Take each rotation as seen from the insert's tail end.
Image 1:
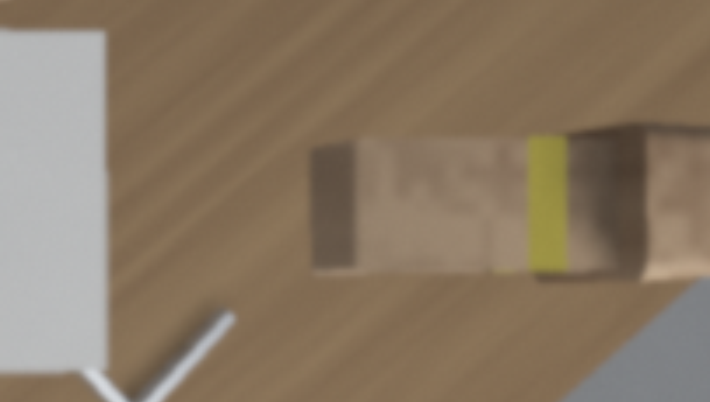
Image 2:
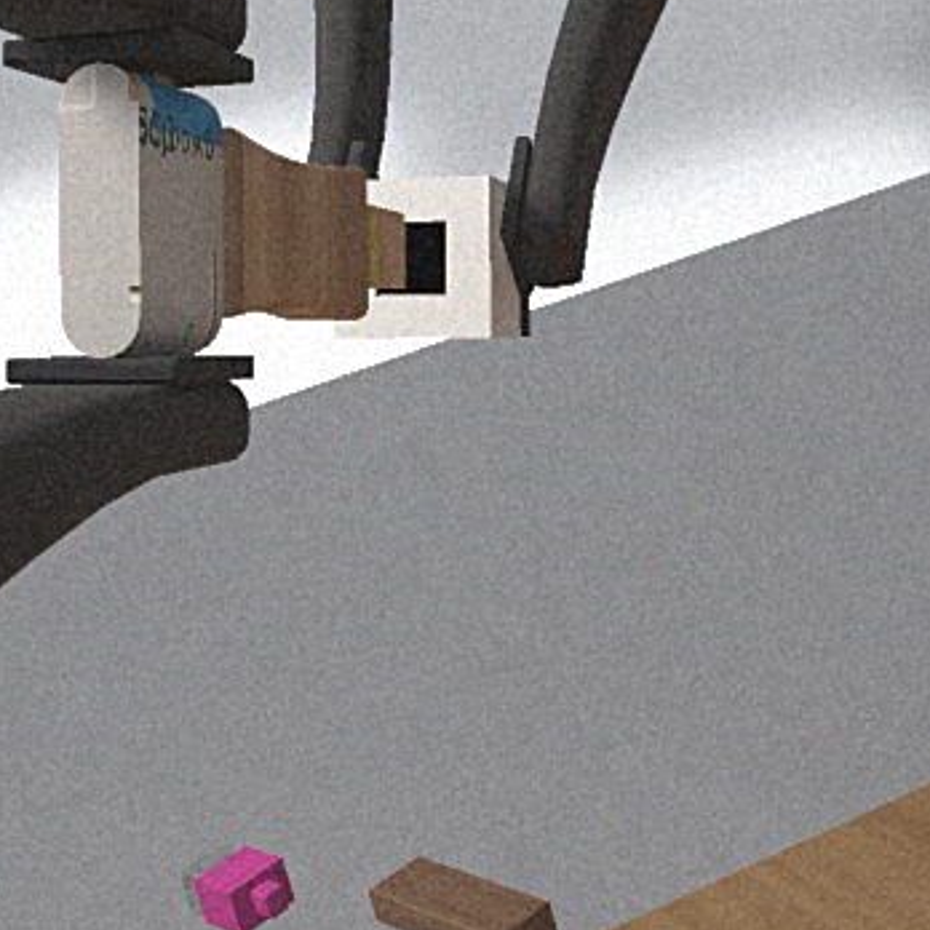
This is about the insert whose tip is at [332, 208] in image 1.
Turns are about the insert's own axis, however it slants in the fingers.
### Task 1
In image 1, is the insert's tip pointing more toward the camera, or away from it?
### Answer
Toward
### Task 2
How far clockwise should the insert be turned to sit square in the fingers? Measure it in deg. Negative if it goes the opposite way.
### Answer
0
